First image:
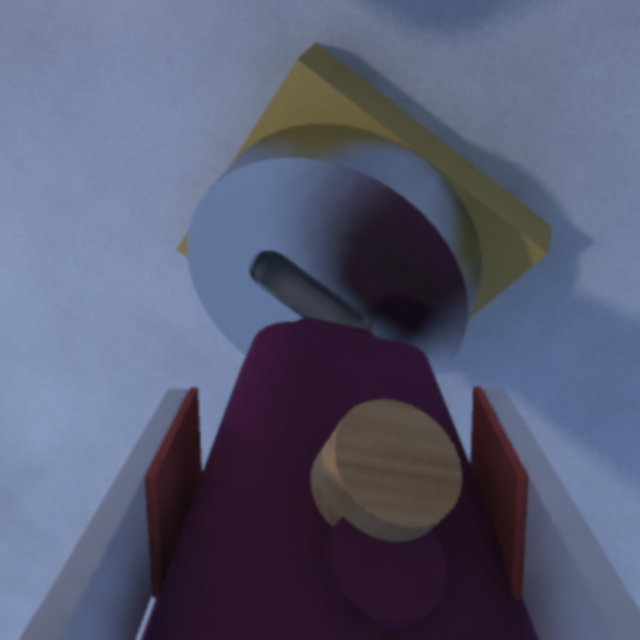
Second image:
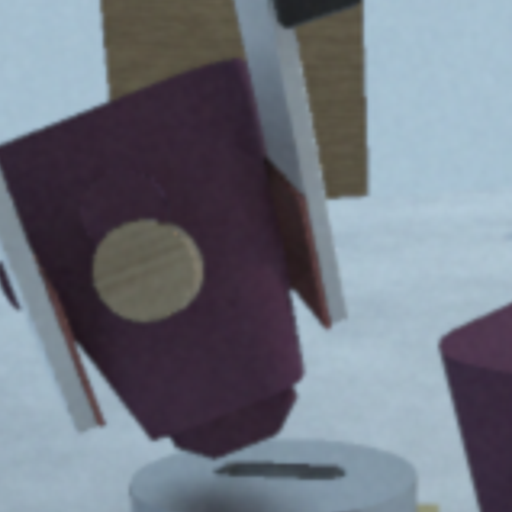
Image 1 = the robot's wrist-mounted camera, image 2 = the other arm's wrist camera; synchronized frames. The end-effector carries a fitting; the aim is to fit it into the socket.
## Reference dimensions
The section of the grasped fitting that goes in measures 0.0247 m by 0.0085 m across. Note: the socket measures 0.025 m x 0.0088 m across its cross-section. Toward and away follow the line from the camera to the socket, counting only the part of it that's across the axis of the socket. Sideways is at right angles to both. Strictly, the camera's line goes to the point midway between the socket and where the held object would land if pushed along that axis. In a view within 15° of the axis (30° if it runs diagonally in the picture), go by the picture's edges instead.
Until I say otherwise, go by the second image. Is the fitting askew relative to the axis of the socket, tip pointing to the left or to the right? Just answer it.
Right
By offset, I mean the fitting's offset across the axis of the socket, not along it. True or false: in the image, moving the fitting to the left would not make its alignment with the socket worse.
False
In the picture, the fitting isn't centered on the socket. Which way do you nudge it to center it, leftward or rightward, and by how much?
Rightward, 6.0 mm
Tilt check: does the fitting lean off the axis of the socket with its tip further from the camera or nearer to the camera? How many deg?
6.3° nearer
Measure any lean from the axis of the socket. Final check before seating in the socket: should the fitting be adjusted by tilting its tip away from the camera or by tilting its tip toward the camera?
It should be adjusted by tilting its tip 6.3° away from the camera.
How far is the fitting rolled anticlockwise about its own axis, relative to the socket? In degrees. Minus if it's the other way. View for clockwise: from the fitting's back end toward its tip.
12.0
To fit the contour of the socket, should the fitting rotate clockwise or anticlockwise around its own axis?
Clockwise
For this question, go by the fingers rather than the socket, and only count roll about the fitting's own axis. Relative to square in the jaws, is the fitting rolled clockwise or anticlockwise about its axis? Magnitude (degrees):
19.1° clockwise
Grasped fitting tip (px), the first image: [333, 330]
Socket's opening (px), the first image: [311, 300]
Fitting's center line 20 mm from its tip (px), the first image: [333, 432]
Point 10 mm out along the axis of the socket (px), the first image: [291, 335]
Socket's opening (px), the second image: [280, 470]
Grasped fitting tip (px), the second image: [246, 445]
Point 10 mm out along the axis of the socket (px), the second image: [278, 419]
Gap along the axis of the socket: 5.2 mm
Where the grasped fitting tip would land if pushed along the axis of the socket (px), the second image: [247, 472]
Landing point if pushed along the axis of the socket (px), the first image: [342, 312]
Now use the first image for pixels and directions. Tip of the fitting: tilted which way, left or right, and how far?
21.7° to the left
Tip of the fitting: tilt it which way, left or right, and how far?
21.7° to the right
